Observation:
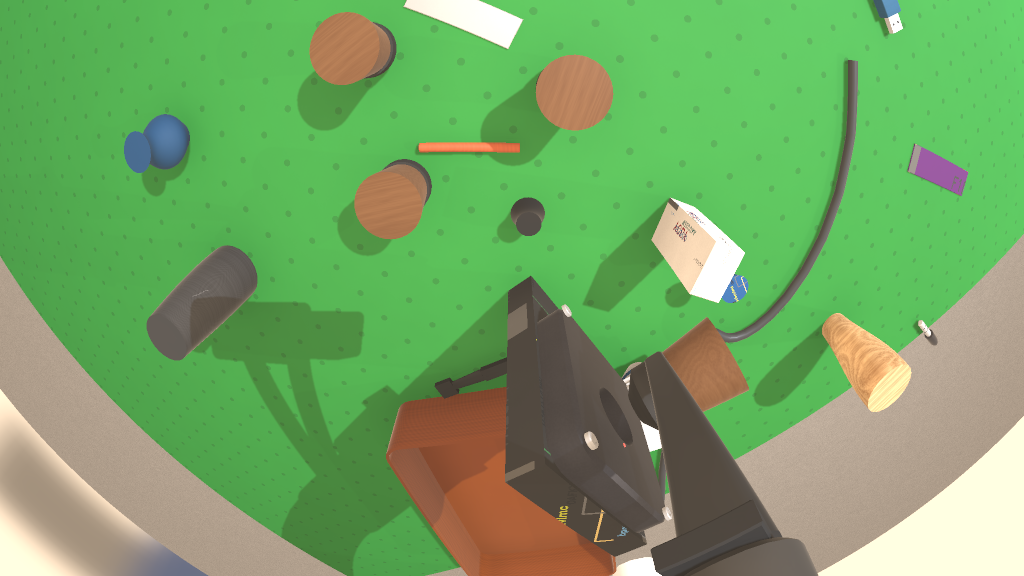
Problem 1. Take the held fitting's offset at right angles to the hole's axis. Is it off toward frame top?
No
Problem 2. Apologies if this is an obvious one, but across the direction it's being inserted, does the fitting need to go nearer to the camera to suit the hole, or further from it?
further
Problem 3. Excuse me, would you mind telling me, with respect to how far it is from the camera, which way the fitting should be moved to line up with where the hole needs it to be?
Farther from the camera
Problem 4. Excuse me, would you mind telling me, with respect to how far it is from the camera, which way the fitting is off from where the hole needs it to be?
Too near the camera
